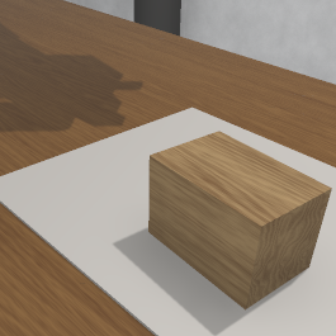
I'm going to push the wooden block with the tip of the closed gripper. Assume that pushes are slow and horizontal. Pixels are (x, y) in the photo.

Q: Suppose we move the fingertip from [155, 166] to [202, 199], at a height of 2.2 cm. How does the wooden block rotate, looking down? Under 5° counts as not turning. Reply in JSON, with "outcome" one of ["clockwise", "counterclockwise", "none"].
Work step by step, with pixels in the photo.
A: In the photo, it goes mostly right.
The center of mass is at [231, 212]. Projected to the push's height, it's at [230, 219].
The push's line passes through the center of mass.
Pushing right, through the center of mass, slides it with almost no turn.
Answer: {"outcome": "none"}
